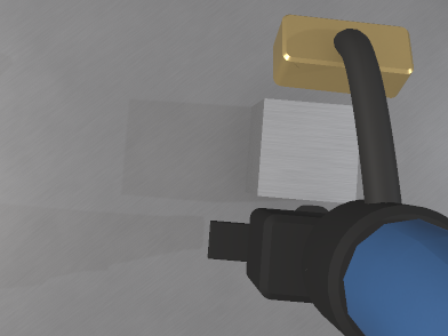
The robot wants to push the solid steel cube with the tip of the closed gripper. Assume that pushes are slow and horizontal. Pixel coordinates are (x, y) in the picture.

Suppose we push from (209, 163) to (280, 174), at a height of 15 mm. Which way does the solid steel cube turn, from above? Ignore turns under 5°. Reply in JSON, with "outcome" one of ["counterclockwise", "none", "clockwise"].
{"outcome": "counterclockwise"}
